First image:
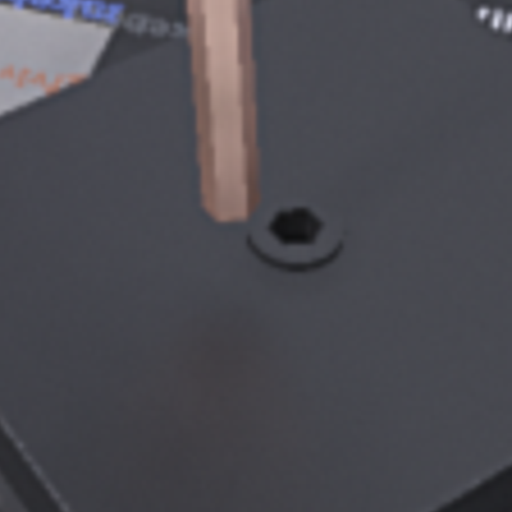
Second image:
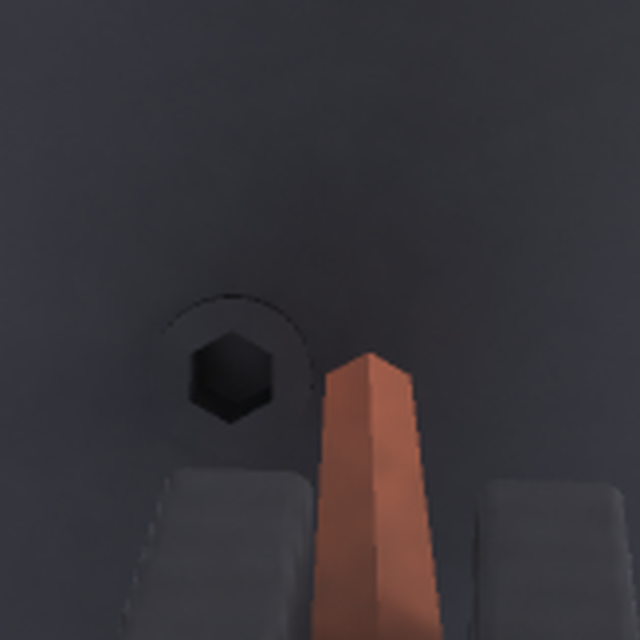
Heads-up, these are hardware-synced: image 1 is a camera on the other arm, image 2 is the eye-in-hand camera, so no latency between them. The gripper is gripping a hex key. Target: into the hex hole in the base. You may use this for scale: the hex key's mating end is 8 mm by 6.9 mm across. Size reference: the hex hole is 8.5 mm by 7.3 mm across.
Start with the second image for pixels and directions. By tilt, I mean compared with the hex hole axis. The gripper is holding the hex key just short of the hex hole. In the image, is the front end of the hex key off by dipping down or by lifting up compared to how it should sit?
up
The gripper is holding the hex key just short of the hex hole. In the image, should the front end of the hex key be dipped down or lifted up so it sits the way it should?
down
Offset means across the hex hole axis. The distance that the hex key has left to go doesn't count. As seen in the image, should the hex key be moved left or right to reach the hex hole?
Left
